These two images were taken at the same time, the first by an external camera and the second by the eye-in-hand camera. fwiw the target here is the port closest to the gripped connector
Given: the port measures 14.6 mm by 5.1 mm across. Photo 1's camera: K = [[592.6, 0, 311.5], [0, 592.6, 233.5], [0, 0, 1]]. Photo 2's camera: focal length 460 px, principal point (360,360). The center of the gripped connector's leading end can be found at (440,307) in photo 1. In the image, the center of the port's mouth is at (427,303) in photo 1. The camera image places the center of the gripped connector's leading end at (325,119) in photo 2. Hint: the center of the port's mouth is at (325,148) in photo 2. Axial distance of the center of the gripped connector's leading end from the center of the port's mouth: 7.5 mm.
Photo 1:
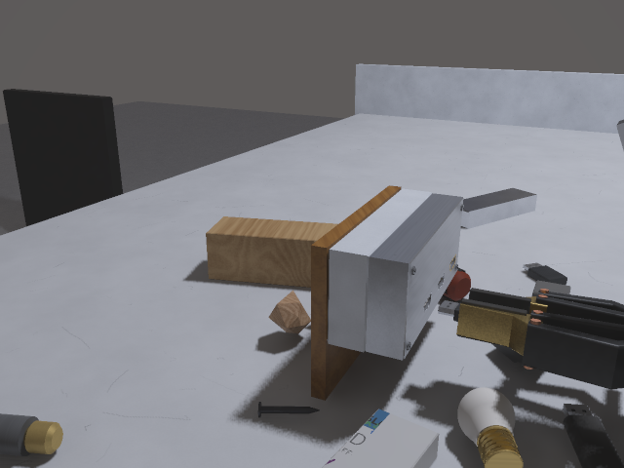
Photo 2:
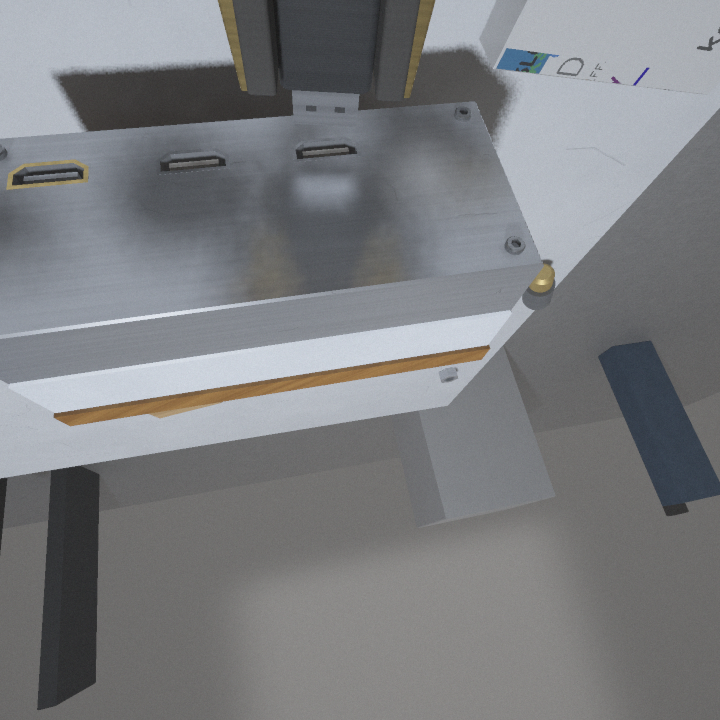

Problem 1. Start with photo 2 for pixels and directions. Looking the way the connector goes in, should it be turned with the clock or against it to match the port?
Against it
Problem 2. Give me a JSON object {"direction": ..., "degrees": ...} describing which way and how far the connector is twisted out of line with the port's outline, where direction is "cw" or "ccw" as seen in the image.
{"direction": "cw", "degrees": 10}
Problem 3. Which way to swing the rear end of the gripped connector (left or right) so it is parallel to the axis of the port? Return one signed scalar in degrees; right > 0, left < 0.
-1
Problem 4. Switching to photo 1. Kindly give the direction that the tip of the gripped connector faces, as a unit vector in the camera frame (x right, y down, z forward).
[-0.90, -0.15, 0.41]
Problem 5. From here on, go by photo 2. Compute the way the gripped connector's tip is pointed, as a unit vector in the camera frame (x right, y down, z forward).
[-0.08, 0.40, 0.91]
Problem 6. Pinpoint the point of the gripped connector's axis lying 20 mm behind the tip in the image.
(326,25)
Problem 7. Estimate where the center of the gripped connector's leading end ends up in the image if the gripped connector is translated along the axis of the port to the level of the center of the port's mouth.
(325,146)
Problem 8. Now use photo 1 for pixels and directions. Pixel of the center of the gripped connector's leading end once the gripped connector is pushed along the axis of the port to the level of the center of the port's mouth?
(427,304)
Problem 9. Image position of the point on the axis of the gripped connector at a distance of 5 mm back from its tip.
(450,309)
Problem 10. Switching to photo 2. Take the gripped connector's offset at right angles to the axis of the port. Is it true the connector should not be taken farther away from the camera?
Yes
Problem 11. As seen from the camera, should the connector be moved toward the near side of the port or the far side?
near
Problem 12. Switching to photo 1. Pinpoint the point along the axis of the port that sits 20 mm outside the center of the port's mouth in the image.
(464,310)
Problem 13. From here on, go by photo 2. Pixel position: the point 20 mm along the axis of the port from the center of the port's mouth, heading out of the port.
(325,67)
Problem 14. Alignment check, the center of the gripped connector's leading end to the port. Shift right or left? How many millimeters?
0 mm
